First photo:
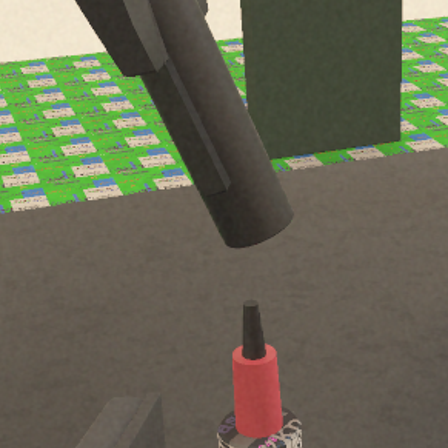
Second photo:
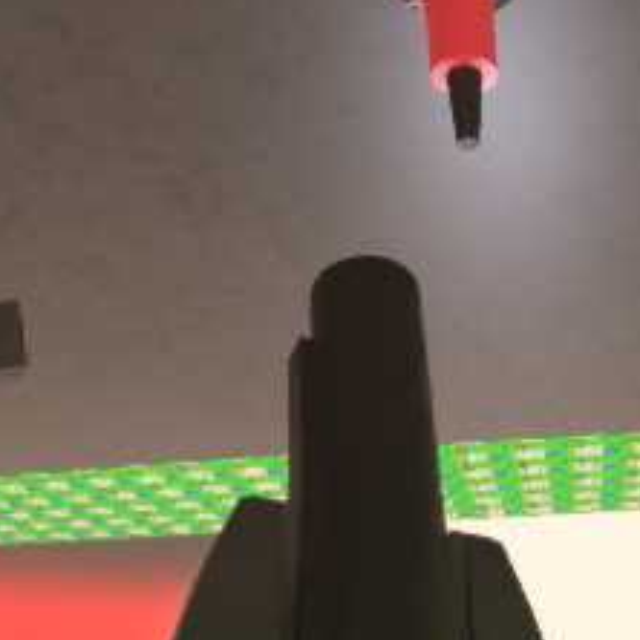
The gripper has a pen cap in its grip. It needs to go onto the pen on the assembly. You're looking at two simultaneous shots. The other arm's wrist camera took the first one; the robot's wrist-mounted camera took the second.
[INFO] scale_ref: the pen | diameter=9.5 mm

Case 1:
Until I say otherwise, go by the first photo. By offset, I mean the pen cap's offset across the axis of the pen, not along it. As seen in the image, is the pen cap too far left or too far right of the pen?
Too far right
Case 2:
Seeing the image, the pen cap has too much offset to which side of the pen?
The right
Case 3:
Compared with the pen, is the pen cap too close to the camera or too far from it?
Too close
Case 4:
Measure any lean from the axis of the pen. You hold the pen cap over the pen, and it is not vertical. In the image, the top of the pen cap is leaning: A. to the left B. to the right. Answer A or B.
A
